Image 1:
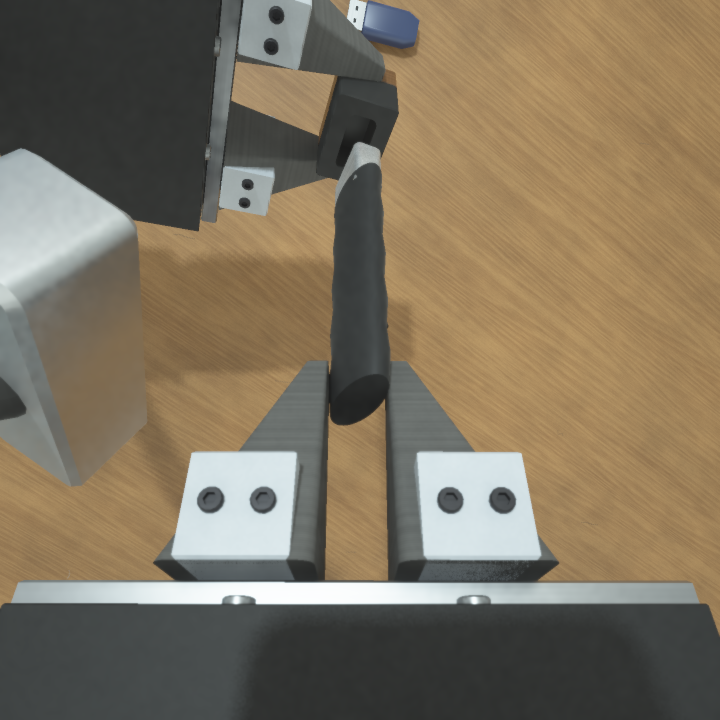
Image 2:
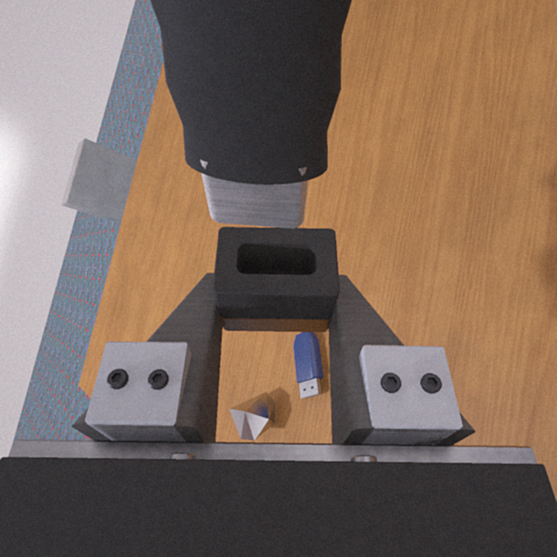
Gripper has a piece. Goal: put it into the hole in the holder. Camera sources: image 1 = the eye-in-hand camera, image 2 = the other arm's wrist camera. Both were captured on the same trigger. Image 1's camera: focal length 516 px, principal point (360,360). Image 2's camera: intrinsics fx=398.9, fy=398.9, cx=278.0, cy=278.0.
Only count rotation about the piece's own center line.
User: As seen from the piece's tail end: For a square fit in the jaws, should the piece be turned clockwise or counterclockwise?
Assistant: Counterclockwise
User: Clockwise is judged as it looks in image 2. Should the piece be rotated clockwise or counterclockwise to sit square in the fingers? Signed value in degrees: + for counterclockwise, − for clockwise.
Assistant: 22
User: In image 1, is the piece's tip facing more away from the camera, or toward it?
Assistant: Away
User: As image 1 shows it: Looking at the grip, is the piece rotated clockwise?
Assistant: Yes
